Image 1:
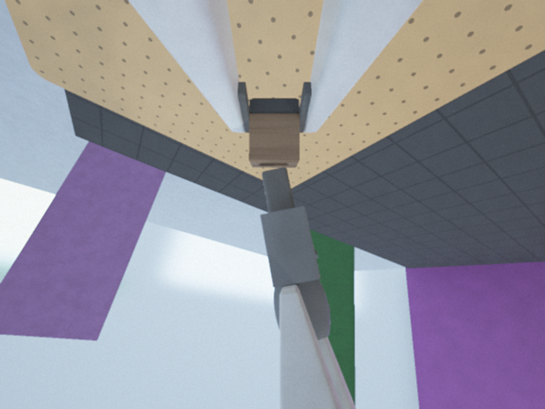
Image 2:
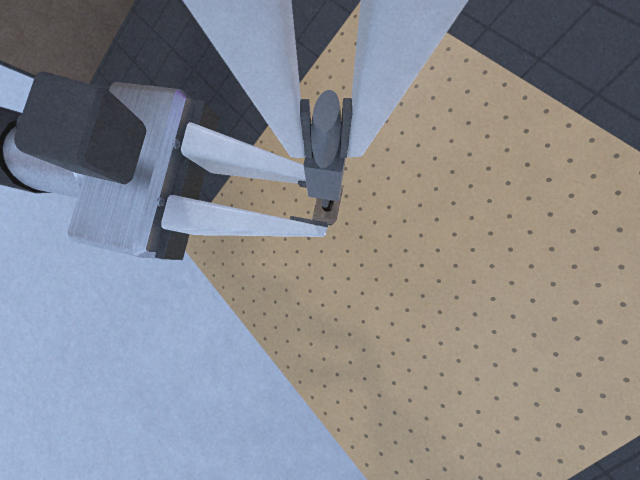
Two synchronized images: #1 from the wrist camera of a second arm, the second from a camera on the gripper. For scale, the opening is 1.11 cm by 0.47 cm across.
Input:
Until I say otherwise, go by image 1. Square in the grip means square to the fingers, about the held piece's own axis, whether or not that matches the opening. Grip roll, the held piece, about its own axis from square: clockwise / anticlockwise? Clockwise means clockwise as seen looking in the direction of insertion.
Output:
Clockwise
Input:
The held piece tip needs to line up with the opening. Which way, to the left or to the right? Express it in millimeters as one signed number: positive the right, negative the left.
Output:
0
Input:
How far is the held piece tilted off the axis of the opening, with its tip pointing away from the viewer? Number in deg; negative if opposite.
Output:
8
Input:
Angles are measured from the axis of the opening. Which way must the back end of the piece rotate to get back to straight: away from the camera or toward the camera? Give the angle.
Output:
Away from the camera, 8°
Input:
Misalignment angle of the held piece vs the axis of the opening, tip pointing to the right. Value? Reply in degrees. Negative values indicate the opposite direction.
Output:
-11
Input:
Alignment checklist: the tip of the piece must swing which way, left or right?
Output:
right
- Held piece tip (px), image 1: (274, 170)
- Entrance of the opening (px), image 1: (274, 164)
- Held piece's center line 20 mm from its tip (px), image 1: (284, 222)
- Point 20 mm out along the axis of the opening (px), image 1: (273, 217)
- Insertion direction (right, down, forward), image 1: [0.01, -1.00, 0.06]
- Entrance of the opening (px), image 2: (328, 200)
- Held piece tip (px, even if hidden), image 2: (326, 198)
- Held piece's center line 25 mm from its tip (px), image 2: (326, 172)
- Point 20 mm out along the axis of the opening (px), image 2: (333, 190)
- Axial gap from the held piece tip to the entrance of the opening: 3 mm
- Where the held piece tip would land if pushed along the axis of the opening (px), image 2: (325, 199)
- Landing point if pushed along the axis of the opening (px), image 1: (274, 163)
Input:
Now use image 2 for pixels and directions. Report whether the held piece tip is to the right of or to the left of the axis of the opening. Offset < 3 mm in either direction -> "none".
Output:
none
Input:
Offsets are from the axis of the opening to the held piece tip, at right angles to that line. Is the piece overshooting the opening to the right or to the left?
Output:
left
